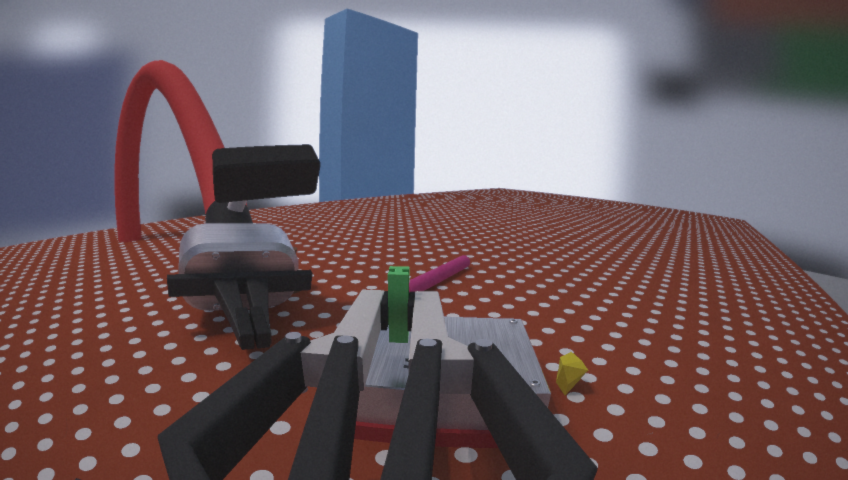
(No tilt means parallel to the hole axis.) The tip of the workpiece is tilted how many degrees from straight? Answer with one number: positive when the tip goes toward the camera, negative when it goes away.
-7°
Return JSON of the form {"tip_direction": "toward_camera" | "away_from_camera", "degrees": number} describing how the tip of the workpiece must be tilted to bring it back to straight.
{"tip_direction": "toward_camera", "degrees": 7}
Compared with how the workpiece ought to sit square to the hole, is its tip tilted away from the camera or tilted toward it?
Away from the camera
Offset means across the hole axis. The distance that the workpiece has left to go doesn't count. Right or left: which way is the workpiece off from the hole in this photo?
It's off to the left.
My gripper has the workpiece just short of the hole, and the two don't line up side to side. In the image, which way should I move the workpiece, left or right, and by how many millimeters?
Right, 6.0 mm
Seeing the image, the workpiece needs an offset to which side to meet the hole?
The right
